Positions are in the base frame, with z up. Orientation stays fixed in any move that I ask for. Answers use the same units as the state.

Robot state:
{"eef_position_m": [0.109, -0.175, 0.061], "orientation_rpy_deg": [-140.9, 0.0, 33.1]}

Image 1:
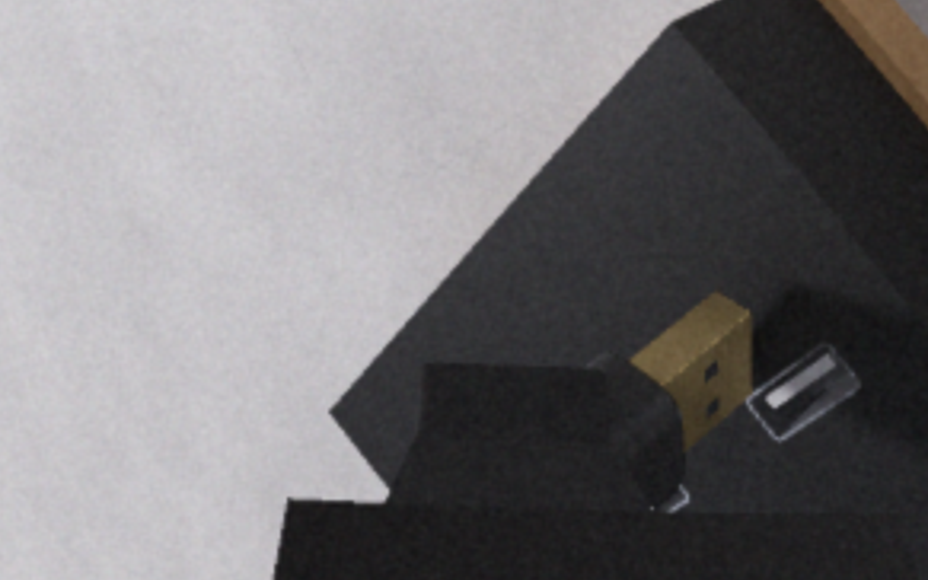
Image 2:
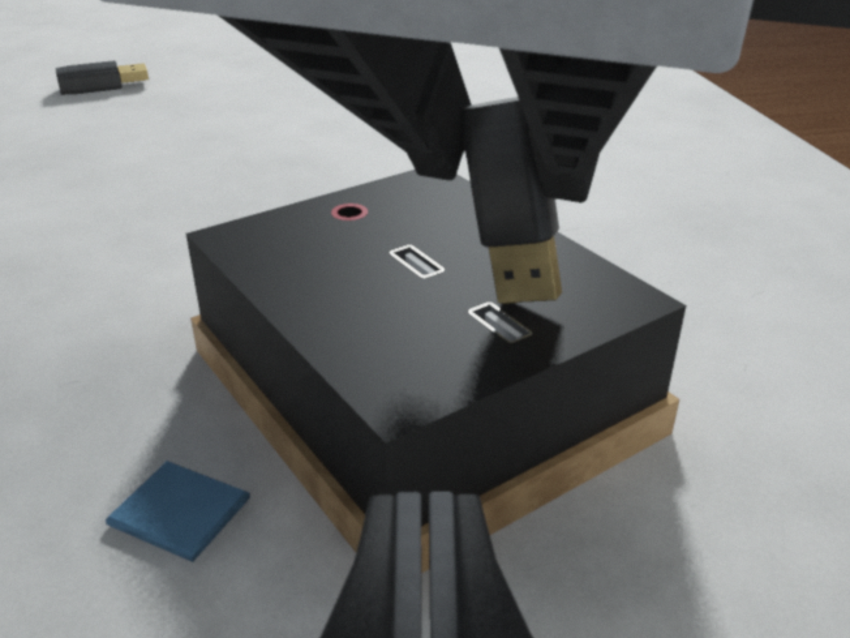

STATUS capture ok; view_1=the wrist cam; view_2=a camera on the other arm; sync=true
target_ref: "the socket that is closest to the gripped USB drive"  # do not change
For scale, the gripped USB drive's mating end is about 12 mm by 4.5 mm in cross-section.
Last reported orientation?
[-140.9, 0.0, 33.1]
